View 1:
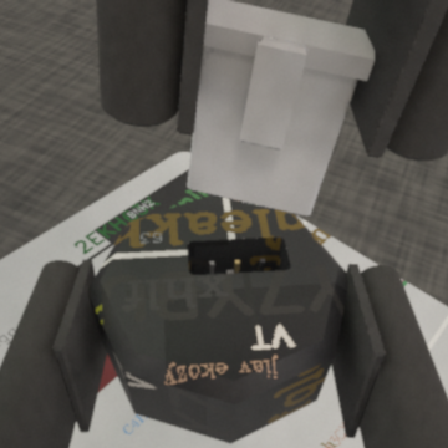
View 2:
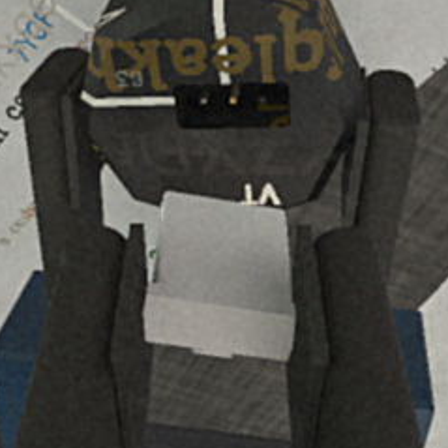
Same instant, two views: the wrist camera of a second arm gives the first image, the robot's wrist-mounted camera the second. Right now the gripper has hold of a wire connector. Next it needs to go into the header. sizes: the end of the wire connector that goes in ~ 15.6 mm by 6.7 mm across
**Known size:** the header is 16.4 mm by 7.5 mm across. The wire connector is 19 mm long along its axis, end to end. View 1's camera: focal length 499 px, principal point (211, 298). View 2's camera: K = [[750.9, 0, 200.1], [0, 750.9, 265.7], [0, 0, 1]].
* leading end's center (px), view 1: (251, 188)
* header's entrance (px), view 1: (238, 255)
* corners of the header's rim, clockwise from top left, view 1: (186, 241), (283, 236), (291, 270), (189, 275)
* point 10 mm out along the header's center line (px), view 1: (242, 209)
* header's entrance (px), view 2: (231, 106)
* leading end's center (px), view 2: (220, 219)
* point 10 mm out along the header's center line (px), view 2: (223, 148)
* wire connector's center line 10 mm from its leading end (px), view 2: (220, 271)
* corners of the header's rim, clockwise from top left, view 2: (171, 85), (289, 81), (290, 127), (178, 129)
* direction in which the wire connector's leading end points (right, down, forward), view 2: [0.03, -0.66, 0.75]
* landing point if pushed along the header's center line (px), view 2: (235, 137)
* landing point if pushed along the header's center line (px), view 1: (242, 280)

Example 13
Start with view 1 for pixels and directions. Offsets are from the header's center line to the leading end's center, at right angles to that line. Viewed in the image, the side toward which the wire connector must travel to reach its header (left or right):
Left

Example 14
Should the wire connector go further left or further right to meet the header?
left

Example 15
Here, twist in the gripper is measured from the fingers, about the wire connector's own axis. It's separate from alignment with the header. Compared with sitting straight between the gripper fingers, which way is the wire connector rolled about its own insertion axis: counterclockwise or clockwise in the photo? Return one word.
clockwise

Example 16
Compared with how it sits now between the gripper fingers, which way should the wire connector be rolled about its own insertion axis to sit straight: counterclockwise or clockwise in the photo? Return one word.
counterclockwise

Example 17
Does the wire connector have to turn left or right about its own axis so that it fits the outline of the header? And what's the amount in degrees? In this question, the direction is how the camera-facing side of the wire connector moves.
17 degrees right

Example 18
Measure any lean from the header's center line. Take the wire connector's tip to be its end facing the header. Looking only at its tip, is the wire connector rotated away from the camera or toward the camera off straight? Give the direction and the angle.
Toward the camera, 4°

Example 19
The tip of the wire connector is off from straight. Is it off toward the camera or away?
toward

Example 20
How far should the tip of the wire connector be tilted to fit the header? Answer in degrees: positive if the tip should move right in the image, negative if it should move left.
+6°

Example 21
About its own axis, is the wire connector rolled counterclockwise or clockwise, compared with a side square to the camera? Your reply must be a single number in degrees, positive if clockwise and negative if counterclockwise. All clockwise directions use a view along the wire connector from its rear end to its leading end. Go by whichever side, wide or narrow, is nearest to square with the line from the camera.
1

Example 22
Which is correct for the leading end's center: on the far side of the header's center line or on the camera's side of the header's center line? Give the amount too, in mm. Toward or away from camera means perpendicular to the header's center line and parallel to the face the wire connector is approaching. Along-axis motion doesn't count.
5.2 mm to the camera's side

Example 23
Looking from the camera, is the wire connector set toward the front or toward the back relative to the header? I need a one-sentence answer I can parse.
It is set toward the front.
